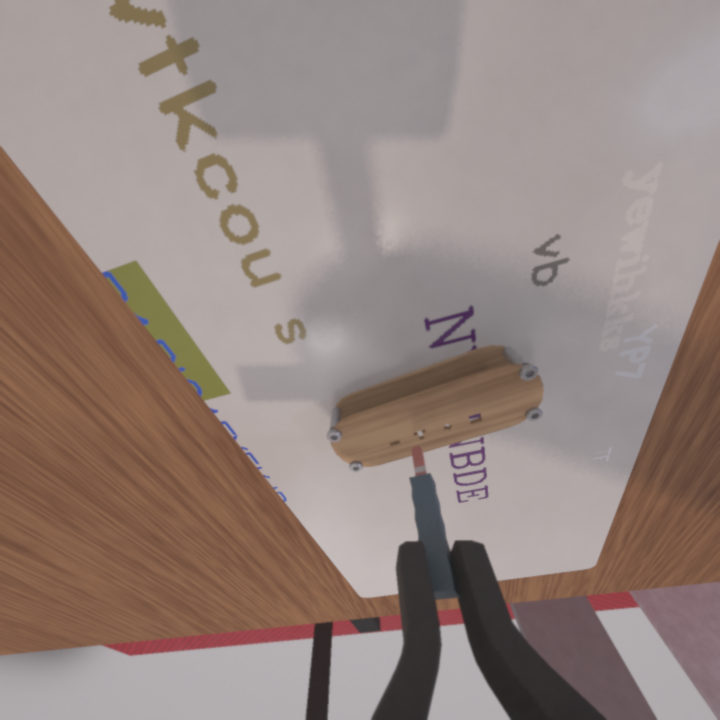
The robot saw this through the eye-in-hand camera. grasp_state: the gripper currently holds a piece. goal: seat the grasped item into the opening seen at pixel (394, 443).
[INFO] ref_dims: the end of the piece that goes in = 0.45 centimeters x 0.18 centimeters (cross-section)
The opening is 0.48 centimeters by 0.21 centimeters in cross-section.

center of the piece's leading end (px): (416, 447)
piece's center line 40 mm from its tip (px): (436, 557)
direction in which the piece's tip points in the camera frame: [0.03, -0.56, 0.83]
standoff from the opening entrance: 7.1 mm
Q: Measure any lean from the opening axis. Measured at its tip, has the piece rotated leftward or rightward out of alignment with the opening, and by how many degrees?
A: Rightward, 3°
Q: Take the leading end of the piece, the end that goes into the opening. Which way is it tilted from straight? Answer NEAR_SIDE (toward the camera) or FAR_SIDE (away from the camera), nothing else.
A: NEAR_SIDE
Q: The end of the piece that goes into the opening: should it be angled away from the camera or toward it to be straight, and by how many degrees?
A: Away from the camera, 2°
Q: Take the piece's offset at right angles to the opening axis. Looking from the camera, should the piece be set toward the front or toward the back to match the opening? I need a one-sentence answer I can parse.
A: It should be set toward the back.
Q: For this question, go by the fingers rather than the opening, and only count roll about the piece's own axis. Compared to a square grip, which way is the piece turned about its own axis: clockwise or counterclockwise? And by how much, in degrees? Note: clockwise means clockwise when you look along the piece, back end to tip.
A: Can't tell exactly from this view: probably between 16 deg counterclockwise and 52 deg counterclockwise. A closer look or another angle would help.
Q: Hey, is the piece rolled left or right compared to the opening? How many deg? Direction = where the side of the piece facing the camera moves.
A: Hard to tell from this view: probably between 29 deg left and 7 deg right. I'd look again from closer, or from another side.
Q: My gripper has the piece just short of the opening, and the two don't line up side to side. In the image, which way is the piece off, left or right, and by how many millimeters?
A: Right, 9.0 mm
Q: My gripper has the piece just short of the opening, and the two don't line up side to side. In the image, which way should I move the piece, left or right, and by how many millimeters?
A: Left, 9.0 mm
